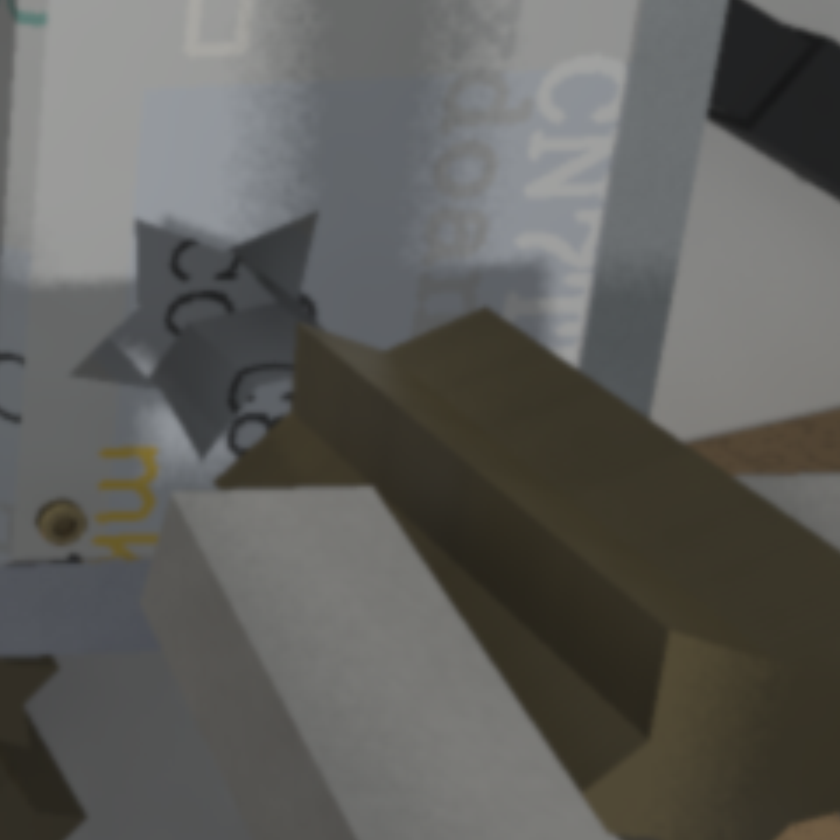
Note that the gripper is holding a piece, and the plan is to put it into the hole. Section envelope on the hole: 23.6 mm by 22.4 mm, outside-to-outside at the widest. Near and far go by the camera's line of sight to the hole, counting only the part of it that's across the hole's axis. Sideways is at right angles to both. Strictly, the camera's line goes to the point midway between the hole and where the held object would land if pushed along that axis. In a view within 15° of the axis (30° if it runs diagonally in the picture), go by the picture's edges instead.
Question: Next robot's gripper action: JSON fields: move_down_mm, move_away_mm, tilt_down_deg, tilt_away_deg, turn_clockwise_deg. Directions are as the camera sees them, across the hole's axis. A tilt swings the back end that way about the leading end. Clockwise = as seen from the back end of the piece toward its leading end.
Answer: {"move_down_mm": 1.8, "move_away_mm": 1.8, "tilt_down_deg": -1, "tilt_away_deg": -7, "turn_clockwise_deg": 0}
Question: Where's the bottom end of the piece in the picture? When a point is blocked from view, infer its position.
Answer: [368, 427]
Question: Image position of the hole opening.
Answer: [215, 327]
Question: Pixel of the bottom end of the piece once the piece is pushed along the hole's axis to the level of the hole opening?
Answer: [216, 299]
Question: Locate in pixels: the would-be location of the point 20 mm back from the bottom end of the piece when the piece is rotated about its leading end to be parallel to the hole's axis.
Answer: [568, 596]
